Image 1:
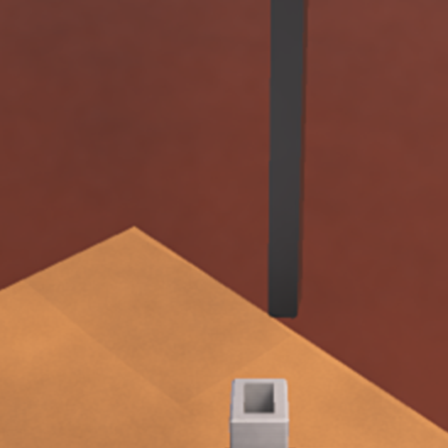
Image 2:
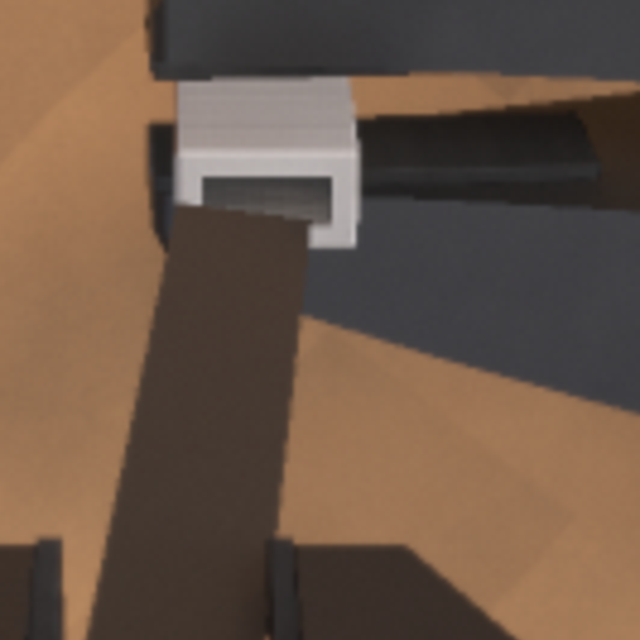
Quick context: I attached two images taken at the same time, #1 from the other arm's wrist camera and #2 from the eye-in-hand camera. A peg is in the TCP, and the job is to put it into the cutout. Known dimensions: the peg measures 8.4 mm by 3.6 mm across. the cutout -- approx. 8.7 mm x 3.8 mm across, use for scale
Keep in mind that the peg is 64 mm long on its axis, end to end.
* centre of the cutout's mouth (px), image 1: [259, 397]
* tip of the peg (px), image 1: [285, 309]
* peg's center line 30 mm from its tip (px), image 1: [289, 57]
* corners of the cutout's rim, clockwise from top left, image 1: [244, 382], [273, 382], [274, 413], [243, 413]
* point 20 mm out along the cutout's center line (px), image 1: [257, 246]
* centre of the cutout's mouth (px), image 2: [267, 202]
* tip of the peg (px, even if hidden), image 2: [241, 233]
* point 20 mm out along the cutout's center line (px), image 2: [275, 347]
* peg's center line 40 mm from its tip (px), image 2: [186, 579]
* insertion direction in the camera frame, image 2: [0.00, -0.48, 0.88]
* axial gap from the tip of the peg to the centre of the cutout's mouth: 11 mm
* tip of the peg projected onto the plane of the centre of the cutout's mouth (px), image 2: [238, 157]
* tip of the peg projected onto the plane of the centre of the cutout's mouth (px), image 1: [284, 390]
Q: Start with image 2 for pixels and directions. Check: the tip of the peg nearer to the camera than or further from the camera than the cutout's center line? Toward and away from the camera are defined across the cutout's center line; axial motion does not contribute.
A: nearer
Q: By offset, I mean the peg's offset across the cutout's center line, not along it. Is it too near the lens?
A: Yes
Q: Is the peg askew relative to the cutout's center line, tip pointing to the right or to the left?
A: right
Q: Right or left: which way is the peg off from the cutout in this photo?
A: It's off to the left.
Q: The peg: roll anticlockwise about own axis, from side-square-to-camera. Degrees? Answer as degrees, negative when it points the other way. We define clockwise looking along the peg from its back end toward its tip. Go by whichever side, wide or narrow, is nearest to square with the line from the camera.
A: 2
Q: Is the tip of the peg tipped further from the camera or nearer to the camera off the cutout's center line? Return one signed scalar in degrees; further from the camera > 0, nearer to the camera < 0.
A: 1
